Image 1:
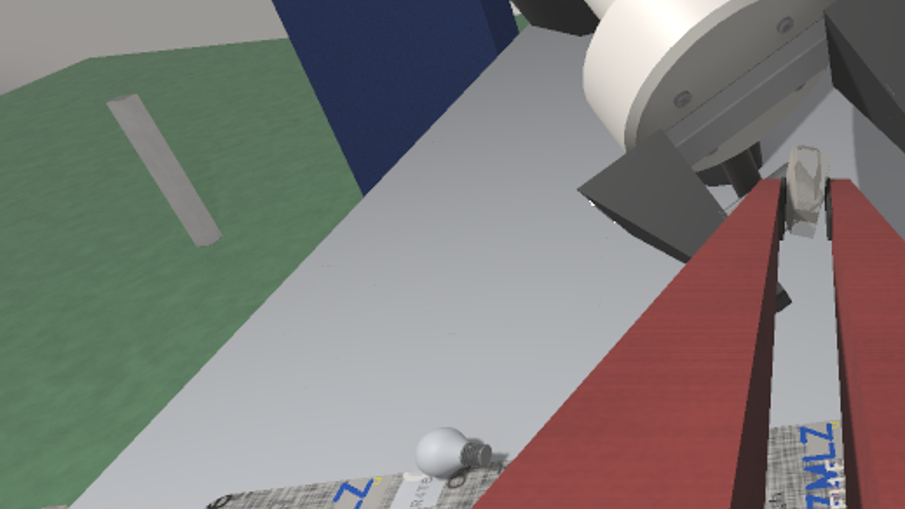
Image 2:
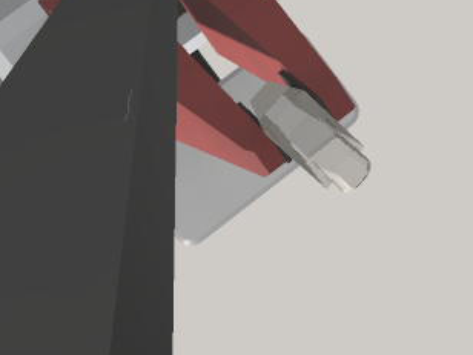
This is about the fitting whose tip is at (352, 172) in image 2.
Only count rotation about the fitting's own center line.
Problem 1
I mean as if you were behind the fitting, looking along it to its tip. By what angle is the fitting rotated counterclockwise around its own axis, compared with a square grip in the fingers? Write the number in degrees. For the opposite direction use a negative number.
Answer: -12

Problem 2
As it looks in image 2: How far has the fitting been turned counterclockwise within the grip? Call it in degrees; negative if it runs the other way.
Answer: 12

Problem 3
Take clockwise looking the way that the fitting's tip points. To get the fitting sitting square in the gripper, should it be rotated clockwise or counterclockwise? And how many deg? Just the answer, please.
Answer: counterclockwise, 12 deg

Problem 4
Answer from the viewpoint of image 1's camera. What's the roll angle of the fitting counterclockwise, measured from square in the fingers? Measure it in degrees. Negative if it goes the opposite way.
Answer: -12
